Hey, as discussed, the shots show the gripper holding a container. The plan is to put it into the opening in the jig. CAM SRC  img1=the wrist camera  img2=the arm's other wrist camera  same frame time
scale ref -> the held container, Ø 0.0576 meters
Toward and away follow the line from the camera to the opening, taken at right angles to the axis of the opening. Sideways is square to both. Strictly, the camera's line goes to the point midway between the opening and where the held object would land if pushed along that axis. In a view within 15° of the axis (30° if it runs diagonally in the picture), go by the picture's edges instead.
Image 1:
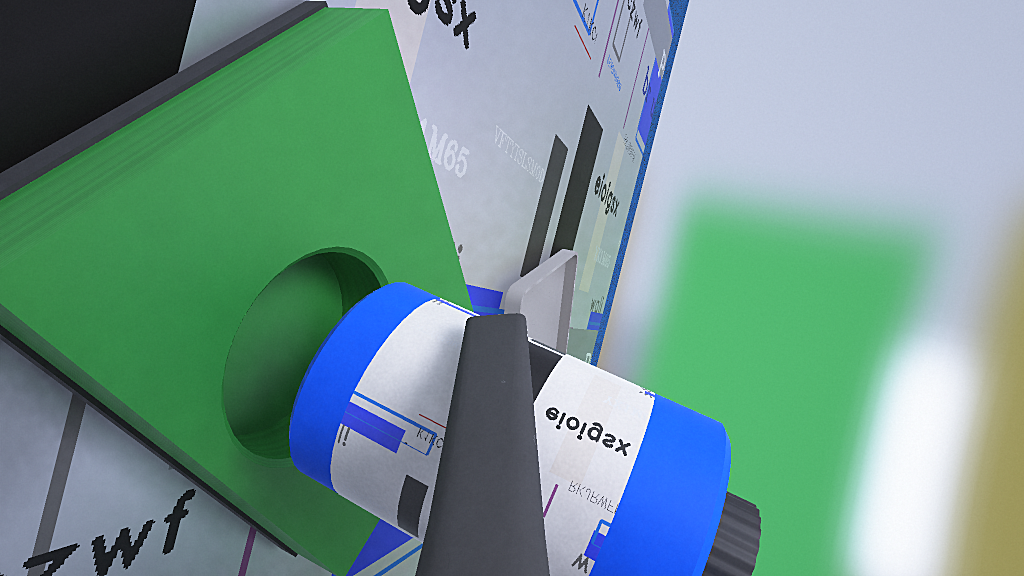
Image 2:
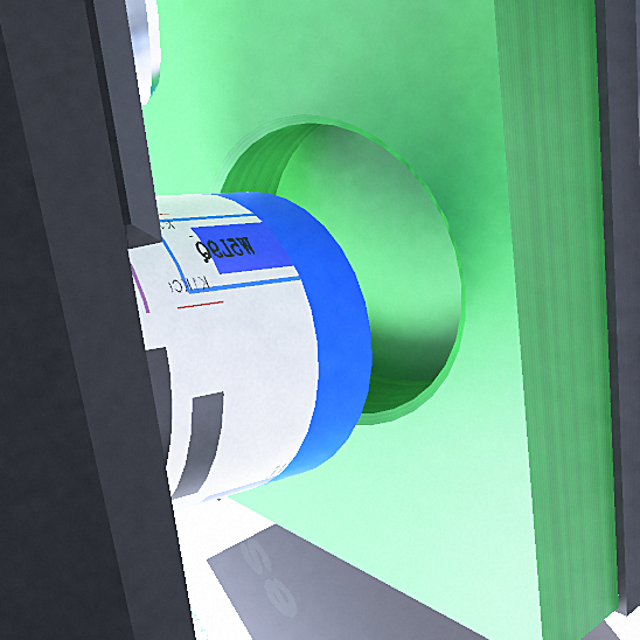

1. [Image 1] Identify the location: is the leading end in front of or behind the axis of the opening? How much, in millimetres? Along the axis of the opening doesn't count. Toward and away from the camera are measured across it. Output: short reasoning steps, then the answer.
Image 1: leading end at [360, 374], opening at [324, 356]
Image 2: leading end at [253, 334], opening at [305, 278]
Let g be the gap along the axis, d the offset away from image 1's camera, and s the offset downward in image 1
s ≈ 1.0 mm
In image 1 it looks 10.8 mm out along the axis: 0.78 g + 0.63 d = 10.8
In image 2 it looks 6.8 mm across the axis (down is positive): -1.0 d - 0.09 s = 6.8
Solving: g = 19.4 mm, d = -6.9 mm
Answer: 6.9 mm in front

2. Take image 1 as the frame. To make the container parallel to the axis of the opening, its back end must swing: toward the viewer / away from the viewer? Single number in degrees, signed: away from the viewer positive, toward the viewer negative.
-10
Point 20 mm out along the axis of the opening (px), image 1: [375, 375]
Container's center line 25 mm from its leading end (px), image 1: [435, 412]
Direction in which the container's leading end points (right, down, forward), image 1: [-0.89, -0.38, 0.25]
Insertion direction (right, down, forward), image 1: [-0.89, -0.23, 0.39]
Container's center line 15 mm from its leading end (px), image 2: [194, 344]
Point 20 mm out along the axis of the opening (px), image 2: [234, 306]
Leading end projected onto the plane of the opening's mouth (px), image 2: [323, 305]
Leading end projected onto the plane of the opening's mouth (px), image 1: [308, 354]
